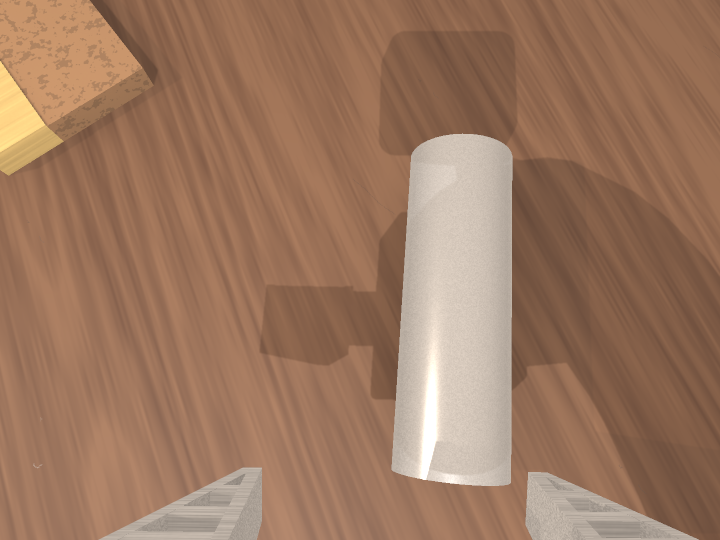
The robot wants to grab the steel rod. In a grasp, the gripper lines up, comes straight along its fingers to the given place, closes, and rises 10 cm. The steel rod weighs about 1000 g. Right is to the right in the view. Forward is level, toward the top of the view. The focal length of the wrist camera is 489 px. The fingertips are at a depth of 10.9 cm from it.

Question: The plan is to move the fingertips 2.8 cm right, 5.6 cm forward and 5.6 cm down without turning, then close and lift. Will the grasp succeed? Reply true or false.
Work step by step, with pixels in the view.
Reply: Open fingertips: (374, 297) and (536, 301)
Their height above the table: 1.6 cm
Way in: clear.
The fingers overlap it by 2.6 cm from their tips.
Width at the pads: 3.8 cm
Once gripped, the pads press on it head-on.
Weight: about 1000 g
Center of mass: (455, 304)
The pads can hold that.
Answer: true

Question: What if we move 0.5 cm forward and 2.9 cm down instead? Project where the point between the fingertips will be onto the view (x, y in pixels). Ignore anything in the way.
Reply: (385, 456)

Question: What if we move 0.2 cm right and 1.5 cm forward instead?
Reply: (401, 427)
